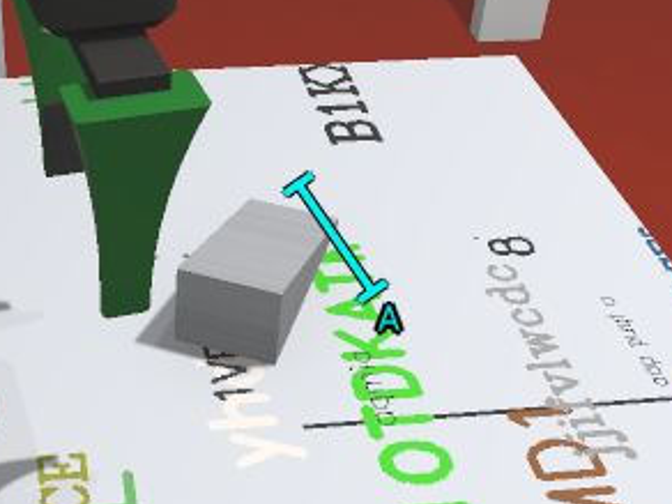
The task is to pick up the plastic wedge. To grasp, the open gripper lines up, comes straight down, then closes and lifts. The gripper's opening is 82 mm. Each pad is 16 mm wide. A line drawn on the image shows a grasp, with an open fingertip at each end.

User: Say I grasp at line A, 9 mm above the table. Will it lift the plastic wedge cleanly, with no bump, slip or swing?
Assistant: No.
